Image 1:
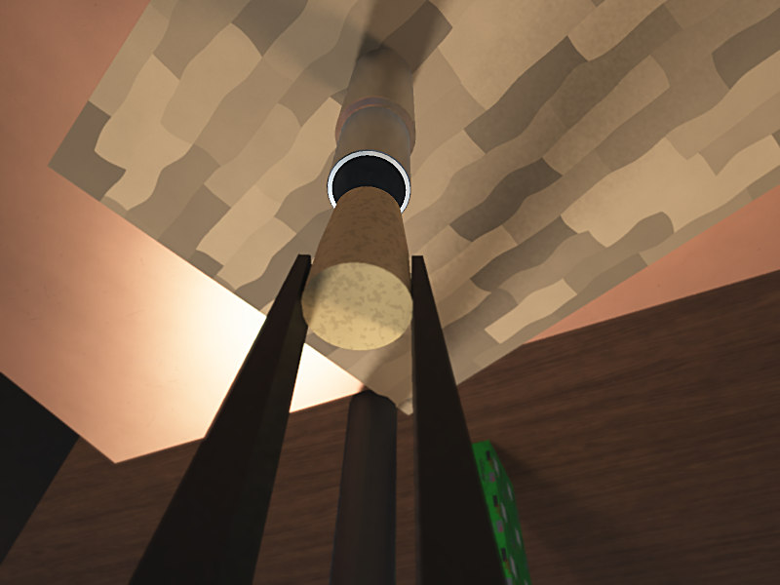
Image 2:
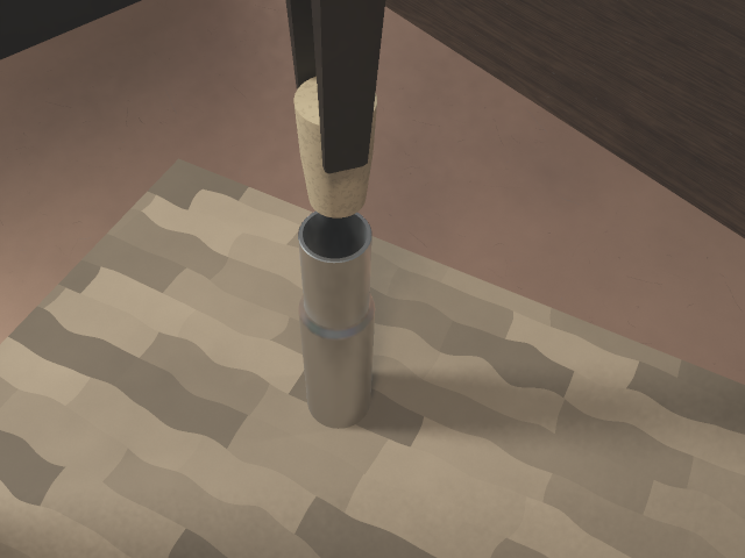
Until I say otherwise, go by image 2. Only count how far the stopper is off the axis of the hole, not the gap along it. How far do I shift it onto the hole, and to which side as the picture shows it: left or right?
1.3 mm to the left
